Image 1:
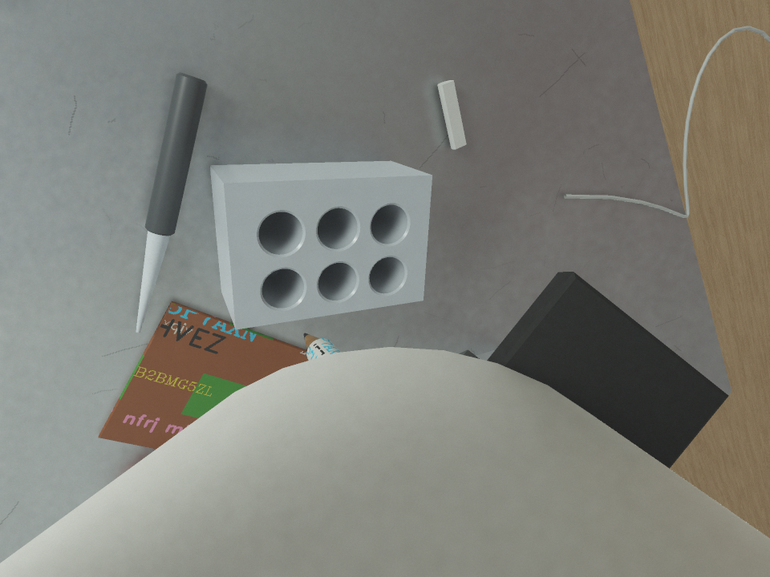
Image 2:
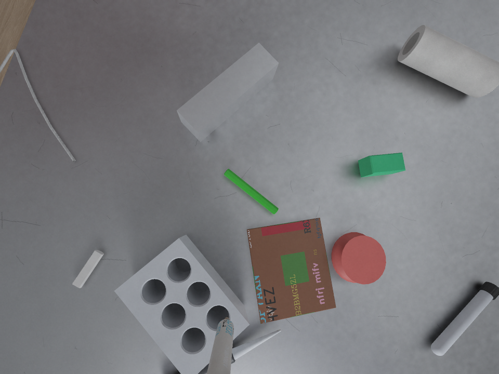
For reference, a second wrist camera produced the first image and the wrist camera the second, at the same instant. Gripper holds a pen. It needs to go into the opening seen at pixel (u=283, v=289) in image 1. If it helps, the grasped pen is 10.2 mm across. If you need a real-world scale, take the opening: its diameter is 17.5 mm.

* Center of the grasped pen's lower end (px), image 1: [304, 334]
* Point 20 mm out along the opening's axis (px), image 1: [296, 308]
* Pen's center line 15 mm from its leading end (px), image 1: [318, 349]
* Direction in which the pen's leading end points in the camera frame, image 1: [-0.47, -0.28, 0.84]
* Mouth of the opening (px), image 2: [218, 317]
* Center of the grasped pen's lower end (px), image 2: [227, 317]
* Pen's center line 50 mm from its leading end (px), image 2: [221, 358]
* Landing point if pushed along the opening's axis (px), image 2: [226, 305]
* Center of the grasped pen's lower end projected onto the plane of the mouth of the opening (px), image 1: [290, 311]

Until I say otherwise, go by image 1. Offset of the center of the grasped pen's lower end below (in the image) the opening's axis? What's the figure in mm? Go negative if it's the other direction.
10.4

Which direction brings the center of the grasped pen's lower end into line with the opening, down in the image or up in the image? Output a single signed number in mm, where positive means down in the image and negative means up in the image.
-10.4

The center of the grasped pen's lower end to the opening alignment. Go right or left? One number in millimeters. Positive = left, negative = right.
1.9

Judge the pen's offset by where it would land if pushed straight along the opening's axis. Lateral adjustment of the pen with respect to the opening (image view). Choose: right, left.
Left

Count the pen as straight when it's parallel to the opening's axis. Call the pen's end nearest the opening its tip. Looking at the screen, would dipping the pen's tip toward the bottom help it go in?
No

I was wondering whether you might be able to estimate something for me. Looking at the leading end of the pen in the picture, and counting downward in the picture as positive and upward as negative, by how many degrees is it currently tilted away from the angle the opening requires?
+4°

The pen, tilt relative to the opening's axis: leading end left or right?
Left
